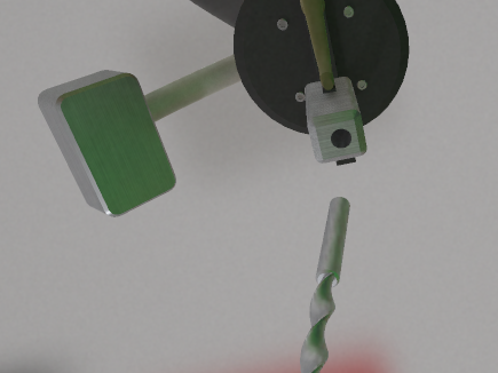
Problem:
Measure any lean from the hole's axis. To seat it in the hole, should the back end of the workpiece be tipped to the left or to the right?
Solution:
right

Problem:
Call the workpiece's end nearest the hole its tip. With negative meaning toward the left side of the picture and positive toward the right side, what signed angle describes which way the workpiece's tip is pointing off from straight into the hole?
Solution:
+10°

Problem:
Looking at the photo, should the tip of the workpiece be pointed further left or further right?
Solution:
It should be pointed further left.

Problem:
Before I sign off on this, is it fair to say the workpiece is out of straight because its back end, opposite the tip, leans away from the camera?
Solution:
Yes

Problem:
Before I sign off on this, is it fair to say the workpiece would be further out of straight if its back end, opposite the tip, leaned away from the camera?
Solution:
Yes

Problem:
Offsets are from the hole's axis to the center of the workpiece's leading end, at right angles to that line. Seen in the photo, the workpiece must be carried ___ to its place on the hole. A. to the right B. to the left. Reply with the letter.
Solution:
A

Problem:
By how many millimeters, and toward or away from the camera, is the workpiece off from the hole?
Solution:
12 mm away from the camera.

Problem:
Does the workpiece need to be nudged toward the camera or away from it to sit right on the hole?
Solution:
Toward it
